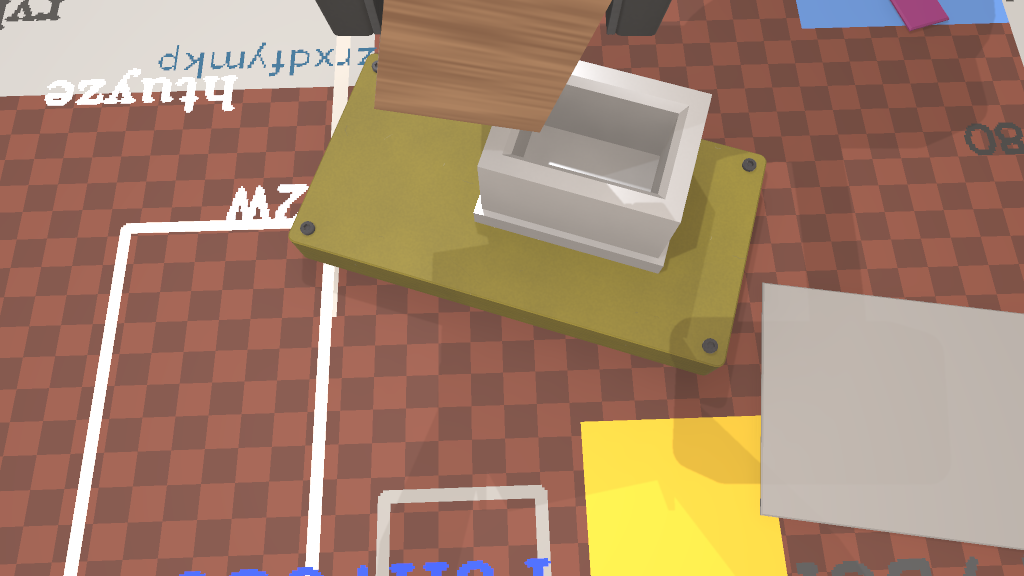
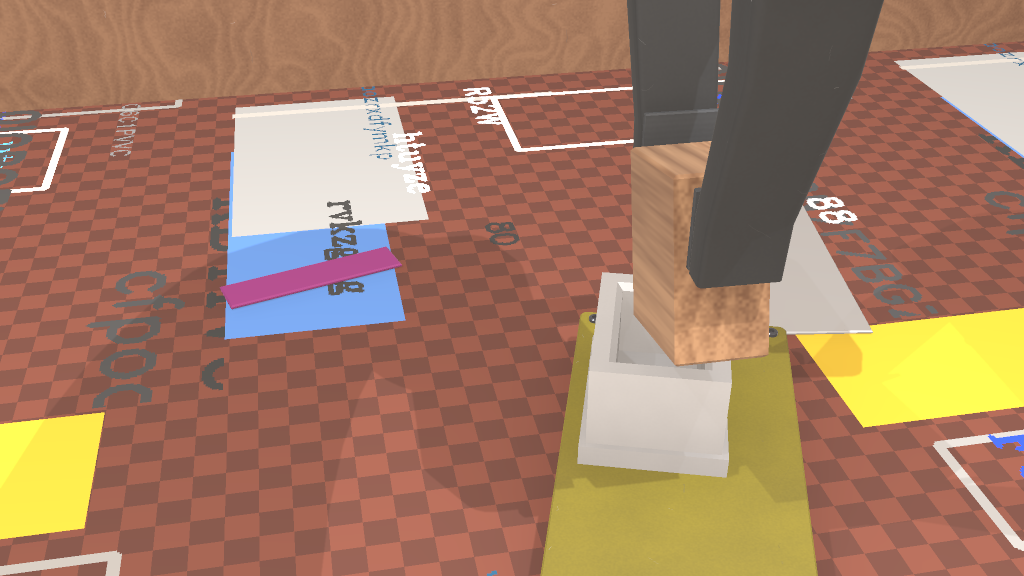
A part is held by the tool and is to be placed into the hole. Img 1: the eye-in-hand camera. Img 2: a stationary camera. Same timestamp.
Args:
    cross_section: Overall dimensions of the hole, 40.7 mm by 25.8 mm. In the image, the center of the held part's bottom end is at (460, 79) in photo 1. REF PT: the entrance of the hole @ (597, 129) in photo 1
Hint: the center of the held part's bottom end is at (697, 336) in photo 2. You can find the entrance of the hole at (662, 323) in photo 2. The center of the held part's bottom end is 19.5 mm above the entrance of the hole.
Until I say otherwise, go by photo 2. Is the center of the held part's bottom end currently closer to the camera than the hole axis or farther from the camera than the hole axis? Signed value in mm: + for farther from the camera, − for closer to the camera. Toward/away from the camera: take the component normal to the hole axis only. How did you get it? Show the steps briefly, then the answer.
Photo 2: leading end at (697, 336), hole at (662, 323)
Photo 1: leading end at (460, 79), hole at (597, 129)
Let g be the gap along the axis, d the offset away from photo 2's camera, and s the offset to the right in photo 2
s ≈ 10.3 mm
In photo 2 it looks -2.7 mm out along the axis: 0.84 g + 0.55 d - 0.01 s = -2.7
In photo 1 it looks -35.1 mm across the axis (right is positive): 0.99 d - 0.1 s = -35.1
Solving: g = 19.4 mm, d = -34.4 mm
Final answer: -34.4

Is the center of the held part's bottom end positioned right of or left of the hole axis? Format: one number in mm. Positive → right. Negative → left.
+10.3

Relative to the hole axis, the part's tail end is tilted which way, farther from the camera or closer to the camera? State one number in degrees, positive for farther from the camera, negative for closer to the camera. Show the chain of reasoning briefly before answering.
If it were straight, the part would be seen about 56° from end-on
It's seen about 70° from end-on
Its tail end leans 70 - 56 = 14° farther from the camera, so its leading end points closer to the camera
Final answer: +14

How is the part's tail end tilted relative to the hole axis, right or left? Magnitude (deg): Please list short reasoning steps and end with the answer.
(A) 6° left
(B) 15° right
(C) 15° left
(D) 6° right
Leading end at (697, 336)
30 mm back along its center line: (697, 228)
If it were straight, that would be at (708, 239)
The difference has a component of 11.8 px left
At about 3.94 px/mm, that's 11.8 / 3.94 = 3.0 mm
Its tail end leans asin(3.0 / 30) = 6° that way, so its leading end points right
Final answer: A

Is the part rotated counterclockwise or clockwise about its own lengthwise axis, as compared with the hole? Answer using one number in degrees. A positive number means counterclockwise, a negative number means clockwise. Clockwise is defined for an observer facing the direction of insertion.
+17
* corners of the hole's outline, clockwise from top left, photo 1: (538, 72), (680, 109), (659, 190), (511, 150)
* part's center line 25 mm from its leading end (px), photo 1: (481, 5)
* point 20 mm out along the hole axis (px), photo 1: (607, 84)
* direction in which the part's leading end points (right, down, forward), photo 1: [-0.25, 0.31, 0.92]
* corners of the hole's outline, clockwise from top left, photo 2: (623, 285), (704, 291), (705, 365), (616, 358)
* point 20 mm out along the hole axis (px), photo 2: (667, 267)
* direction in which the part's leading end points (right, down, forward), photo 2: [0.05, 0.95, 0.31]
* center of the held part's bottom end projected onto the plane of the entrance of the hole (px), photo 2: (690, 394)
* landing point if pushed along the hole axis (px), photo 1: (465, 123)
